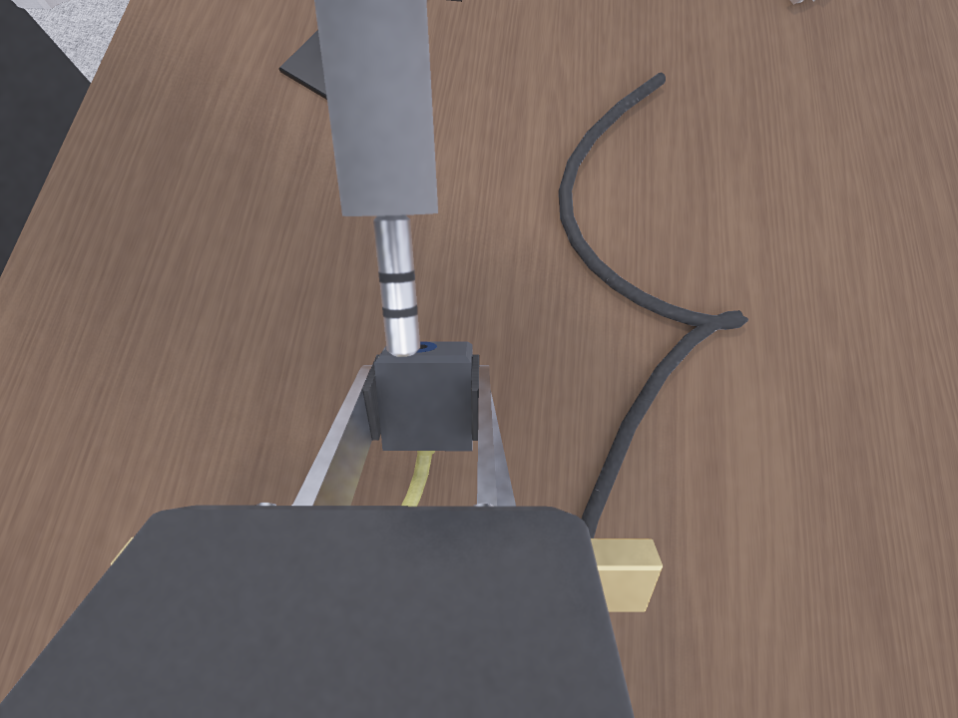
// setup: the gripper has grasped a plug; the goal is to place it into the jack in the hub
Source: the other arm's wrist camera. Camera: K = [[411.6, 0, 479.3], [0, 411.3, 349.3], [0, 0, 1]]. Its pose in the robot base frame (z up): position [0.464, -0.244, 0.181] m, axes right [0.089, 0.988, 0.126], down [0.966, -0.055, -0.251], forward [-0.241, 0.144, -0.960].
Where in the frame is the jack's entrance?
(420, 346)
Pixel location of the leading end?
(404, 352)
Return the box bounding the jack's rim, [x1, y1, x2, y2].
[413, 344, 427, 349]
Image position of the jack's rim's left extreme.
(413, 347)
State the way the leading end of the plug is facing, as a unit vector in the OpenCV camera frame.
[0.02, 0.94, 0.34]
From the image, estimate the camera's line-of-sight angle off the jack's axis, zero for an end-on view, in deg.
71°
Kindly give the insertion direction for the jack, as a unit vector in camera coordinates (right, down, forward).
[0.00, 0.94, 0.34]
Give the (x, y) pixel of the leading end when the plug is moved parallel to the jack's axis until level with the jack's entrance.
(417, 541)
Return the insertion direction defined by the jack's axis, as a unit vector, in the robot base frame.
[0.83, 0.00, -0.56]
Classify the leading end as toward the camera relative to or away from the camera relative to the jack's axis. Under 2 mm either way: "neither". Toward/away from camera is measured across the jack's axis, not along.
Toward
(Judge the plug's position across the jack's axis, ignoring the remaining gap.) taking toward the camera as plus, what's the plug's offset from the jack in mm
+75.8 mm
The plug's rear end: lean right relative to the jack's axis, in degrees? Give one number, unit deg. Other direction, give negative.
-1
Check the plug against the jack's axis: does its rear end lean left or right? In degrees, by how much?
Left, 1°
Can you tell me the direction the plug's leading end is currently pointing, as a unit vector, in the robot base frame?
[0.83, 0.02, -0.56]
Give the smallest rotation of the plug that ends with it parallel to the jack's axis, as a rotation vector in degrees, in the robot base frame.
[-1, 0, -1]
